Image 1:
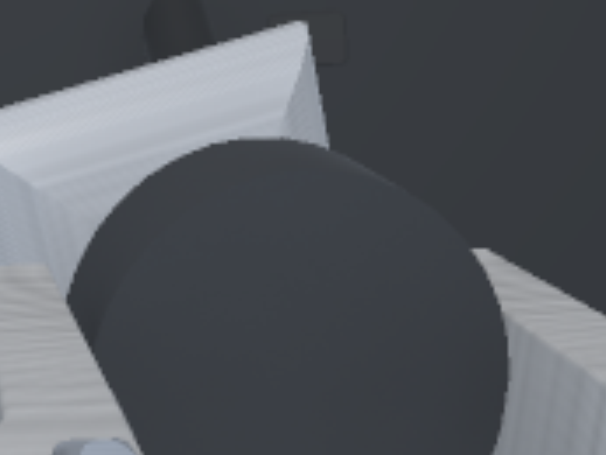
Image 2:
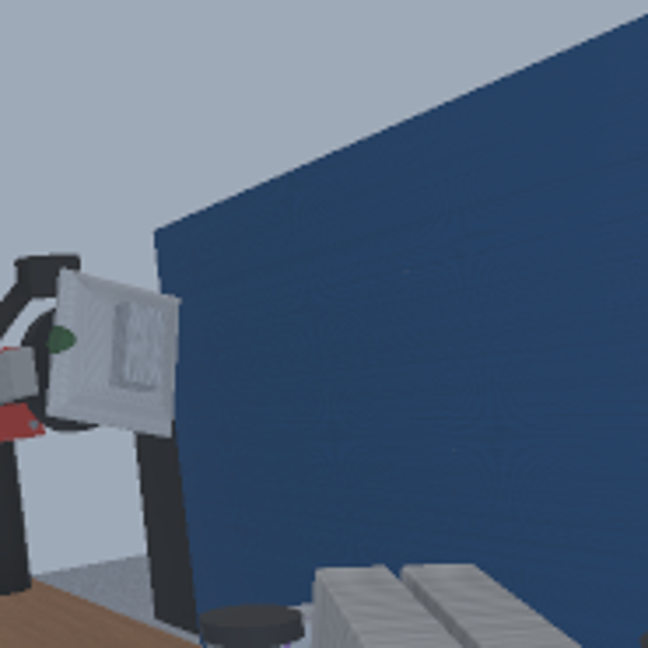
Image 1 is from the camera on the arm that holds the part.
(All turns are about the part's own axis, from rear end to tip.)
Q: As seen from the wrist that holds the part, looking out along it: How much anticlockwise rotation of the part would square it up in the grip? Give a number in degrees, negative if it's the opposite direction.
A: -15
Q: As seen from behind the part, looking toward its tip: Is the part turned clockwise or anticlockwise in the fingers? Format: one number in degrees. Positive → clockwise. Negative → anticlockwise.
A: -15
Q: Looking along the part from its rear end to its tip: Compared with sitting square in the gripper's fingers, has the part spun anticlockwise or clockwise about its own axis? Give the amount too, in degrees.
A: Anticlockwise, 15°
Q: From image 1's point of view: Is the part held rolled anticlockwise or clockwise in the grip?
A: Anticlockwise
